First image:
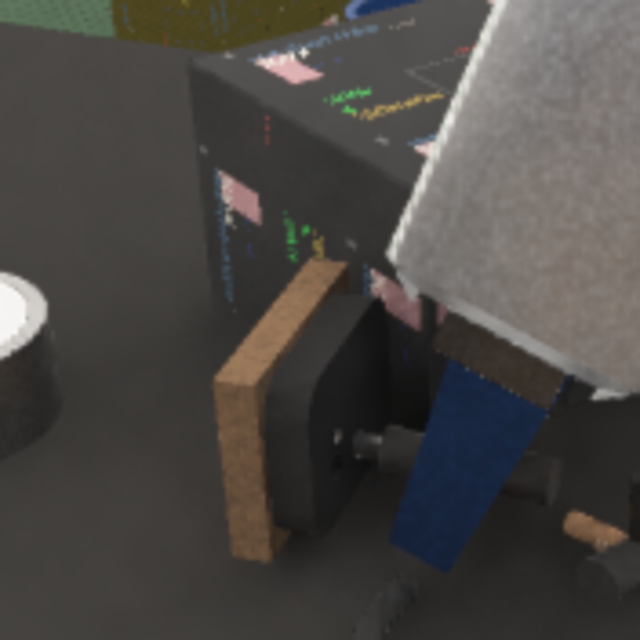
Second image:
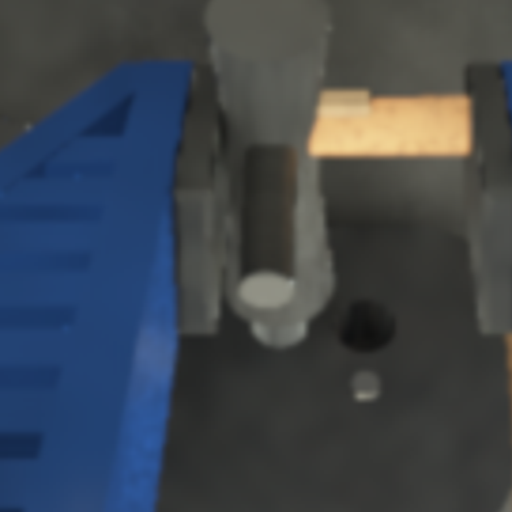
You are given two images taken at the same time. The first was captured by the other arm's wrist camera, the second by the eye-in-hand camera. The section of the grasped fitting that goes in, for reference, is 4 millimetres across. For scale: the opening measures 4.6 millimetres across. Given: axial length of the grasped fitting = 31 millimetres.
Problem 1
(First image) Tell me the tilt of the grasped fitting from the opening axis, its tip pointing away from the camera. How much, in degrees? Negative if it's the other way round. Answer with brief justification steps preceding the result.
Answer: If it were straight, the grasped fitting would be seen about 72° from end-on
It's seen about 72° from end-on
Its tail end leans 72 - 72 = 0°
Answer: 0
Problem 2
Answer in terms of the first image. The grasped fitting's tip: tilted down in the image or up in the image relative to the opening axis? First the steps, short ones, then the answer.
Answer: Tip at (356,443)
30 mm back along its center line: (545,479)
If it were straight, that would be at (547,469)
The difference has a component of 10.9 px down in the image
At about 6.76 px/mm, that's 10.9 / 6.76 = 1.6 mm
Its tail end leans asin(1.6 / 30) = 3° that way, so its tip points up in the image
Answer: up
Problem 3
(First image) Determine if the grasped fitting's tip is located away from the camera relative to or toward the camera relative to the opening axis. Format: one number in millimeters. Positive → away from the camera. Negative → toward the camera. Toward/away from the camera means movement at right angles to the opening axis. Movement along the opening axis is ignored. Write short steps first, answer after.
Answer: The first image: tip at (356,443), opening at (336,465)
The second image: tip at (280,324), opening at (365,326)
Let g be the gap along the axis, d the offset away from the first image's camera, and s the offset downward in the first image
s ≈ -3.7 mm
In the first image it looks 2.5 mm out along the axis: 0.95 g + 0.31 d = 2.5
In the second image it looks -6.2 mm across the axis (right is positive): -0.81 d + 0.58 s = -6.2
Solving: g = 1.0 mm, d = 5.0 mm
Answer: 5.0
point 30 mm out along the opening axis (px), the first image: (530,492)
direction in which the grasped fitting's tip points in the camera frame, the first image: [-0.94, -0.20, 0.29]
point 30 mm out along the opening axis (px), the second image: (349,49)
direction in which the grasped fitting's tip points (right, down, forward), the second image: [0.01, 0.75, 0.66]
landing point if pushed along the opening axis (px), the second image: (281,333)
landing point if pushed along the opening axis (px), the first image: (350,442)
